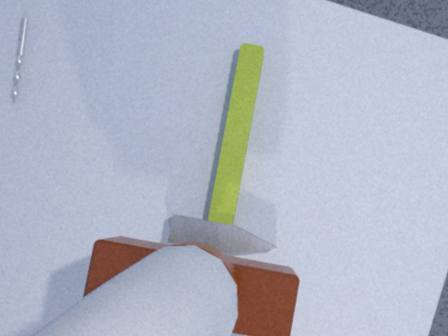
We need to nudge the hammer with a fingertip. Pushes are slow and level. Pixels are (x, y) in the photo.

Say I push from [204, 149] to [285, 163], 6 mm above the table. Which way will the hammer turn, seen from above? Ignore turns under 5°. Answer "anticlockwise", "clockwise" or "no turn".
clockwise
